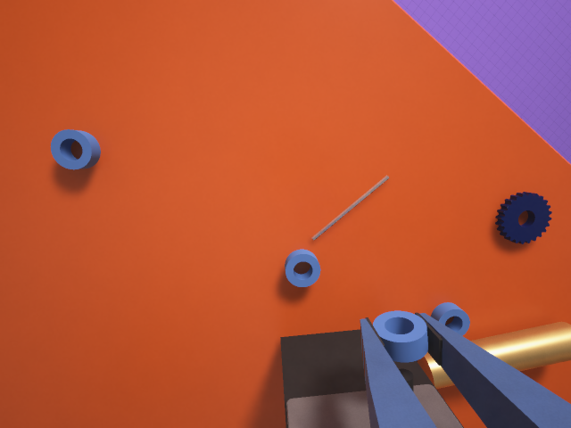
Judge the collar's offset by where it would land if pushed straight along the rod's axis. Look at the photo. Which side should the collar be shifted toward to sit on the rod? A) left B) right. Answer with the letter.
B
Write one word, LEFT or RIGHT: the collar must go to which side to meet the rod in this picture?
RIGHT
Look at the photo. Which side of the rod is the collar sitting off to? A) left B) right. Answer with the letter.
A
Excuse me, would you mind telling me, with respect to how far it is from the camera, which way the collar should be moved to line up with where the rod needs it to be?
Nearer the camera
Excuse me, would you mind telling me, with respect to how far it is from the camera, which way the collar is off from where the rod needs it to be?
Too far from the camera
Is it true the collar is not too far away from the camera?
No
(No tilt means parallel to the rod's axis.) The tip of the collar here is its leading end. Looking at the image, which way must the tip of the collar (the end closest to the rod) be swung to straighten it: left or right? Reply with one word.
left
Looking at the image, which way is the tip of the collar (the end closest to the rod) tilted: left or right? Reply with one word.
right
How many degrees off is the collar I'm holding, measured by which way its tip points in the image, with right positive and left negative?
4°
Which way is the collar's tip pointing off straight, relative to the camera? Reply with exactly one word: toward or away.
away
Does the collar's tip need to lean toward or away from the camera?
It needs to lean toward the camera.
